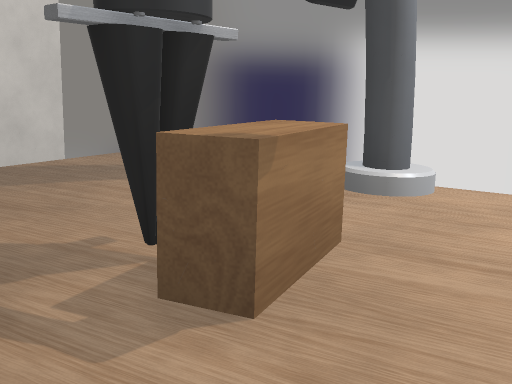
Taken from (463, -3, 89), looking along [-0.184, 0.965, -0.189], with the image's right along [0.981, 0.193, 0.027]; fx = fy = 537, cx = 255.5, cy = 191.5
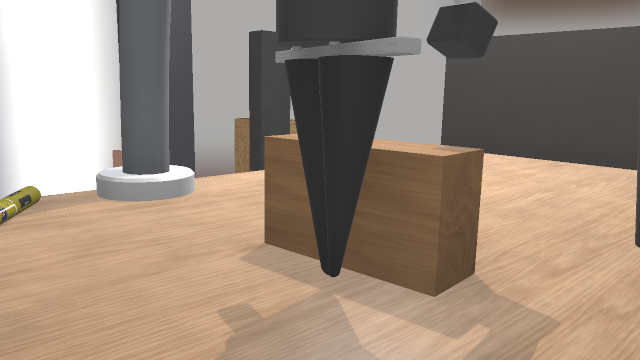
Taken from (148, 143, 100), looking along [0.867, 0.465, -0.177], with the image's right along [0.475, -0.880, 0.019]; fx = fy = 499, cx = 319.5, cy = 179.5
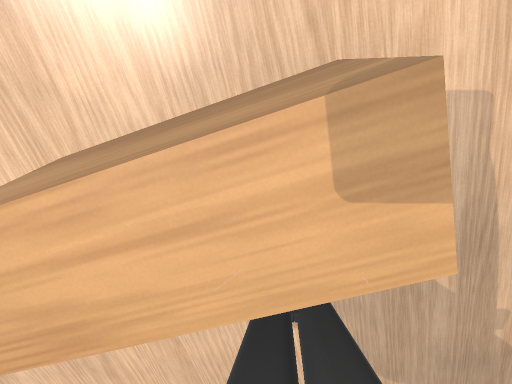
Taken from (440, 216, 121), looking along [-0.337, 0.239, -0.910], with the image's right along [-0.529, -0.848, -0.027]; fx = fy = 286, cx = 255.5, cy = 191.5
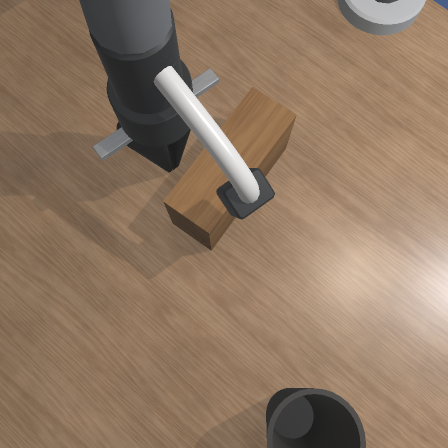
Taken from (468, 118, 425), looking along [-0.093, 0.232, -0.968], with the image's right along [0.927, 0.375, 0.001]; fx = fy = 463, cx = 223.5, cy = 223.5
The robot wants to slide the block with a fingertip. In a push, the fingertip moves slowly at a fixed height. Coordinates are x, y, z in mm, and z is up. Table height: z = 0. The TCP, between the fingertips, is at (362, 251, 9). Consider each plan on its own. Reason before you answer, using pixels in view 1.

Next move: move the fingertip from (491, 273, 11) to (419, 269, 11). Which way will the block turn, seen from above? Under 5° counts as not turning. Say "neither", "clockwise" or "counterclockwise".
Center of mass: (267, 197)
Path: (409, 248) to (270, 239)
Looking along the push, its line passes 11 mm right of the center of mass.
Pushing on the right turns it counterclockwise.
Answer: counterclockwise

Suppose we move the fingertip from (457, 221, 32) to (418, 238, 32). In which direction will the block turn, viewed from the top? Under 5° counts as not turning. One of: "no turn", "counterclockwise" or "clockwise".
Center of mass: (267, 197)
Path: (341, 227) to (259, 212)
Looking along the push, its line passes 18 mm left of the center of mass.
Pushing on the left turns it clockwise.
Answer: clockwise

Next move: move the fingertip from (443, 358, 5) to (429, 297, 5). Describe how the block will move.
Center of mass: (267, 197)
Path: (326, 215) to (293, 237)
Looking along the push, its line passes 1 mm left of the center of mass.
That leaves almost no lever to turn it.
Answer: It slides along with almost no turn.

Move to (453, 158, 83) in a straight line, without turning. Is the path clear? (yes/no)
Path of the gripper's tip: (156, 243) to (328, 112)
Height above the table: 9 mm to 83 mm
After 27 mm, a finger hits the block at (208, 126).
Answer: no

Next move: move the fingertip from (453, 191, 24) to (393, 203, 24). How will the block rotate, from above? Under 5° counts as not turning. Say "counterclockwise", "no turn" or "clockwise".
Center of mass: (267, 197)
Path: (326, 266) to (182, 244)
Looking along the push, its line passes 59 mm left of the center of mass.
Pushing on the left turns it clockwise.
Answer: clockwise

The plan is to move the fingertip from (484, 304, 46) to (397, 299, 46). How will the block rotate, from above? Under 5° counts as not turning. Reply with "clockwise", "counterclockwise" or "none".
Center of mass: (267, 197)
Path: (398, 170) to (243, 163)
Looking along the push, its line passes 42 mm right of the center of mass.
Pushing on the right turns it counterclockwise.
Answer: counterclockwise
